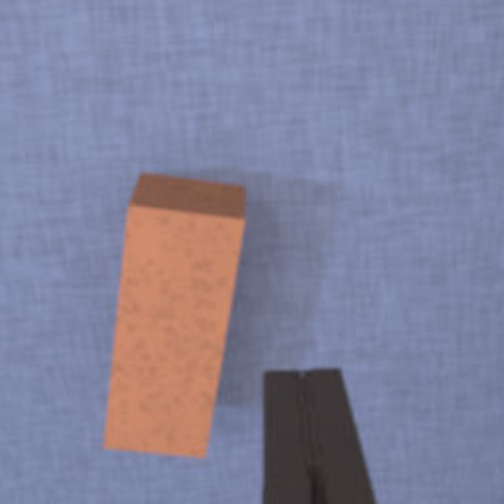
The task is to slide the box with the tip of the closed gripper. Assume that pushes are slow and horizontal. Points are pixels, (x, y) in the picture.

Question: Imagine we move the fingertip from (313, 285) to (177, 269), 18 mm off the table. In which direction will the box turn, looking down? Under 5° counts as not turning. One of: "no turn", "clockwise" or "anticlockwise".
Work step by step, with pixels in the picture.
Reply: In the picture, it goes mostly left.
The center of mass is at (173, 317). Projected to the push's height, it's at (172, 322).
The push's line passes above the center of mass.
Pushing left, above the center of mass, turns it counterclockwise.
Answer: anticlockwise
